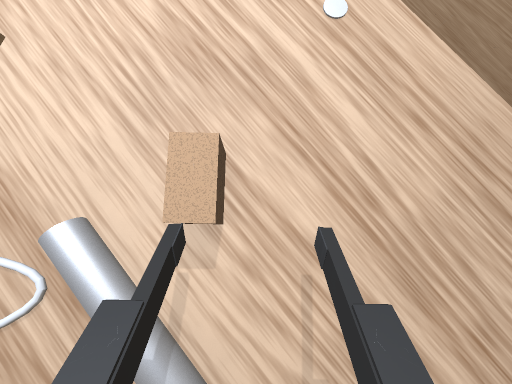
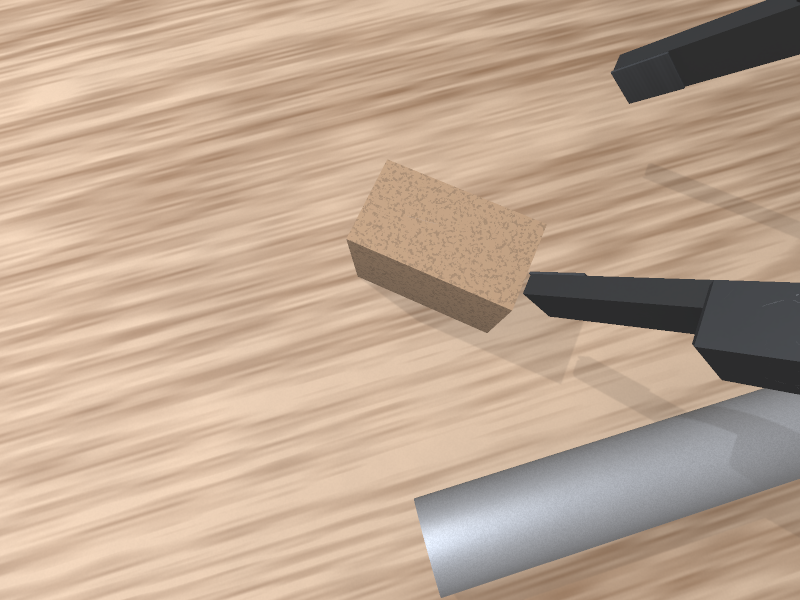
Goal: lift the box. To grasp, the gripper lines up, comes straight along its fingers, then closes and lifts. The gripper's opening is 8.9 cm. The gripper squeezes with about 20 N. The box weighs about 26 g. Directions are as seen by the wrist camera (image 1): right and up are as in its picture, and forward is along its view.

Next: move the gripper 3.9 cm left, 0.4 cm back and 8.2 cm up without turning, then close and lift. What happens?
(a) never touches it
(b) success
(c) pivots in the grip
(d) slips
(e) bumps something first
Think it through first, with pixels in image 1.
Open fingertips: (122, 109) and (258, 113)
Their height above the table: 5.9 cm
Way in: clear.
Between the pads: nothing. They close 1.2 cm to the side of it.
Answer: a
